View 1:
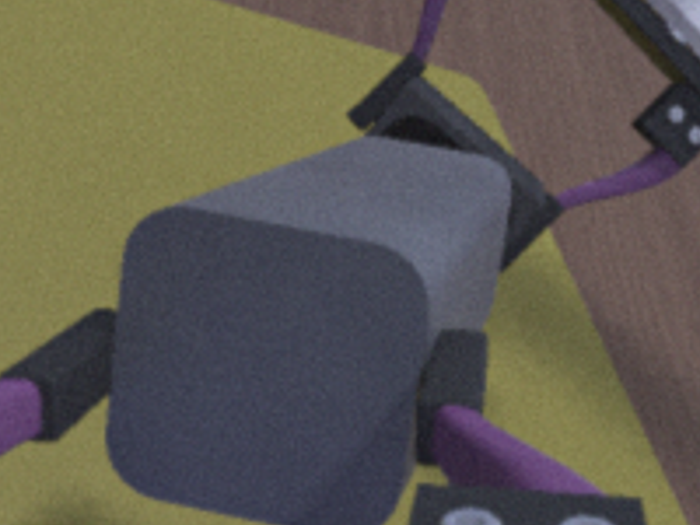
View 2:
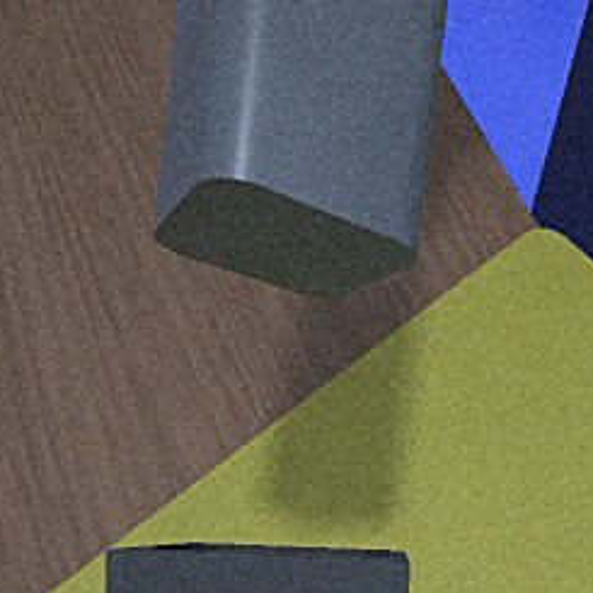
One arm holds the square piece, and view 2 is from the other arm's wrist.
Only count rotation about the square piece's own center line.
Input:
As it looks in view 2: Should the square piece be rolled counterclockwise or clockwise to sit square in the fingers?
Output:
Clockwise

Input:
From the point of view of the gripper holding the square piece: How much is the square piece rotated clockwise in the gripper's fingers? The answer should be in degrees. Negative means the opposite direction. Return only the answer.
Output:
+7

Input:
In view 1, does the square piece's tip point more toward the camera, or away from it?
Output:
Away

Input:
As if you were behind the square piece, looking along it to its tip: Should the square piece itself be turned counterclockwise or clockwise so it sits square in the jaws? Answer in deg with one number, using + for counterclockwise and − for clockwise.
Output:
+7
